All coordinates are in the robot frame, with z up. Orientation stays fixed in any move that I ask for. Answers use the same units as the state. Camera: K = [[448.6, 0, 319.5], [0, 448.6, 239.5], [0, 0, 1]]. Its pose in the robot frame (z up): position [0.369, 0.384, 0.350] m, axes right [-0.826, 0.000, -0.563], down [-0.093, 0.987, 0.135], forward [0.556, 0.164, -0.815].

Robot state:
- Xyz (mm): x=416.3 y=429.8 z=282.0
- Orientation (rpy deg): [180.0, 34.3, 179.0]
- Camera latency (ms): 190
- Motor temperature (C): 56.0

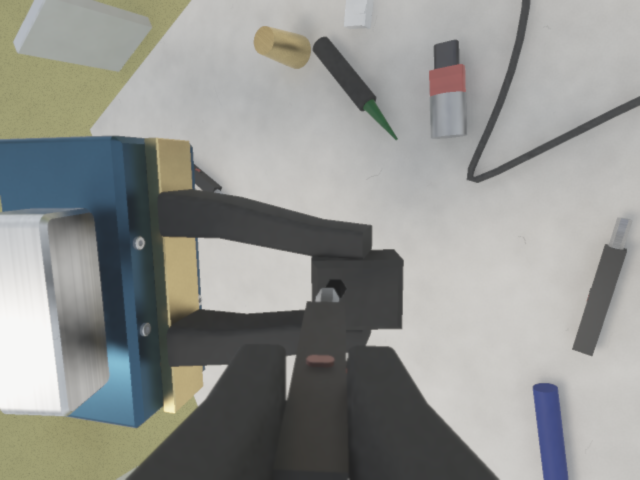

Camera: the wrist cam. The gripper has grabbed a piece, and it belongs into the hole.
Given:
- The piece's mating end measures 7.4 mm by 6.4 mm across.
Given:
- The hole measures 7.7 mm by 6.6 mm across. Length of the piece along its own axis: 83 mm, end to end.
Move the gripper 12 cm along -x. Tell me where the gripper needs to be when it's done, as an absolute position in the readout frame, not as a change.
x=296.3 y=429.8 z=282.0

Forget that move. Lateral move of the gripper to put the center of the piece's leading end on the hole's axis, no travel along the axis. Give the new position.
x=413.9 y=429.2 z=280.3

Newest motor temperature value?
56.0 C
